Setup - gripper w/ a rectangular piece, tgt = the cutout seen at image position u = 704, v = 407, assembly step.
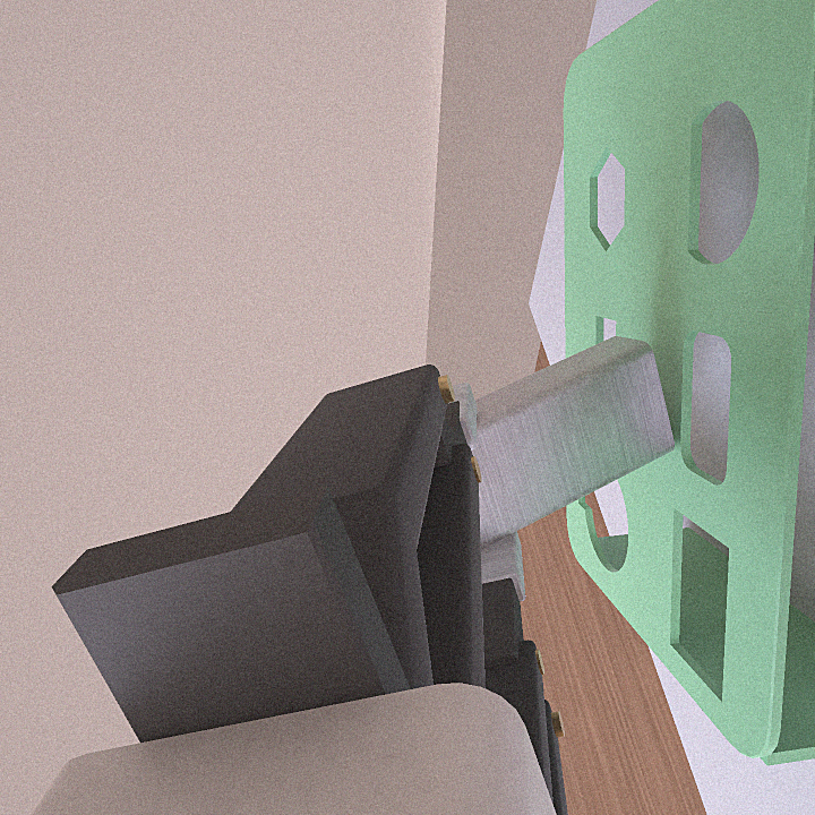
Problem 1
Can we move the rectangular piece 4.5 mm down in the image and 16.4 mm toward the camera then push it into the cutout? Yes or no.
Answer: No. Tilt the rectangular piece's rear end 19 degrees up in the image and 8 degrees away from the camera, pivoting on its tip. Then make that move, and guide it straight in.

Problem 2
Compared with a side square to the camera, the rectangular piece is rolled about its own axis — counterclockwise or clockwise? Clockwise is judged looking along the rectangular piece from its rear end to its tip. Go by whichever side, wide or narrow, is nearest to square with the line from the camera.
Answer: clockwise

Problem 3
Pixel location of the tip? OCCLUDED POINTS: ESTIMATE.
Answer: [642, 393]

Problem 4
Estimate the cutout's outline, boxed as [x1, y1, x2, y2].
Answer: [680, 331, 731, 485]

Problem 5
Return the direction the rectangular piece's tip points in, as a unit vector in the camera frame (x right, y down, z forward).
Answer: [0.89, -0.40, 0.24]

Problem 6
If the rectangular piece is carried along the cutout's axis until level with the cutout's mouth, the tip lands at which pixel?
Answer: [668, 391]

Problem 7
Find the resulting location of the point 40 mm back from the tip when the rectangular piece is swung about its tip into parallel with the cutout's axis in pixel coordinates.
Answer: [484, 407]
